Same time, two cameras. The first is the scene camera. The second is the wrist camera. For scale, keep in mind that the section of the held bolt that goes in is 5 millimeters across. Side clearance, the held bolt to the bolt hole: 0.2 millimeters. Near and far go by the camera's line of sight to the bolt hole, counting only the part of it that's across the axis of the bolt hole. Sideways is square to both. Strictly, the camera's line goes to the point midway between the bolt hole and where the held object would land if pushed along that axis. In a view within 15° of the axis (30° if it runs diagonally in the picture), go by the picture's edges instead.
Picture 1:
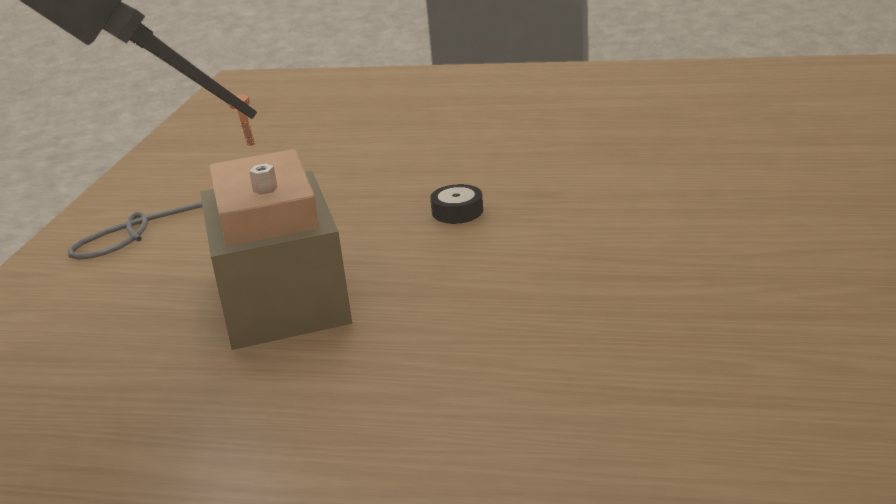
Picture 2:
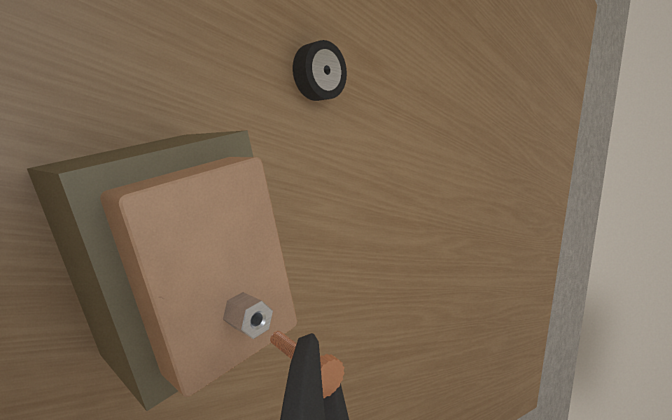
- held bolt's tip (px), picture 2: (276, 337)
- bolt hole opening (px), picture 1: (261, 168)
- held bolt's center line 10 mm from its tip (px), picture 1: (246, 129)
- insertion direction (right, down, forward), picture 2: [-0.70, -0.10, 0.71]
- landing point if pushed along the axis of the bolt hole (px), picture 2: (250, 323)
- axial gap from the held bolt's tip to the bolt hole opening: 15.8 mm
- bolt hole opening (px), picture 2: (258, 320)
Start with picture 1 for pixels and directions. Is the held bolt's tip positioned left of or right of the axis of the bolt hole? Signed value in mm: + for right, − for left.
-3.3
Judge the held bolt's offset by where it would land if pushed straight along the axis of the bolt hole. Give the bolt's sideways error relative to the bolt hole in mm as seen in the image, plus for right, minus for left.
-3.3 mm
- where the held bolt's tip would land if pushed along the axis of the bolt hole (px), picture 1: (255, 169)
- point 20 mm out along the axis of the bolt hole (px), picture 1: (255, 137)
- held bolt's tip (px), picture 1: (251, 144)
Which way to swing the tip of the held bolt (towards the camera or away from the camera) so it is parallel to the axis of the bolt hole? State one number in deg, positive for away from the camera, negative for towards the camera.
-4
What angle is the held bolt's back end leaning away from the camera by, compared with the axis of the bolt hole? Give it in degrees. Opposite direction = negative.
-4
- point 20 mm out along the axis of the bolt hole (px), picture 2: (290, 337)
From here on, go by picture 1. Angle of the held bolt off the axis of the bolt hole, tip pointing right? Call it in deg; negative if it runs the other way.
+5
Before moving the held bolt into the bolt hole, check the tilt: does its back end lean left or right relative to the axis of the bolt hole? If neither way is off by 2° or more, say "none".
left
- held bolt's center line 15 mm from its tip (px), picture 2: (301, 356)
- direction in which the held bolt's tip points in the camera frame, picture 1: [0.15, 0.82, 0.55]
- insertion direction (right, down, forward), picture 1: [0.08, 0.87, 0.48]
